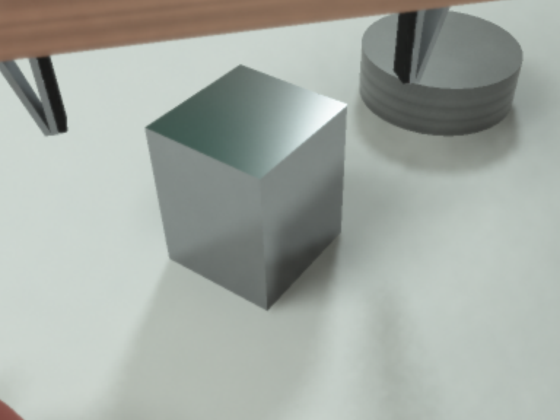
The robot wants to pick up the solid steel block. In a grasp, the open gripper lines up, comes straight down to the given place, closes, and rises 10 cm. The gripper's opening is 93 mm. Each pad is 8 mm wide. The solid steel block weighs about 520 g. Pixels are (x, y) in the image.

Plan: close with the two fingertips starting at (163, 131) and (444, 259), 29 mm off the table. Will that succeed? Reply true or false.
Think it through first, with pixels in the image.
Way in: clear.
The fingers overlap it by 18 mm from their tips.
Width at the pads: 35 mm
Once gripped, the pads press on it head-on.
Weight: about 520 g
Center of mass: (253, 185), 1 mm horizontally from the middle of where it's gripped
The pads can hold that.
Answer: true
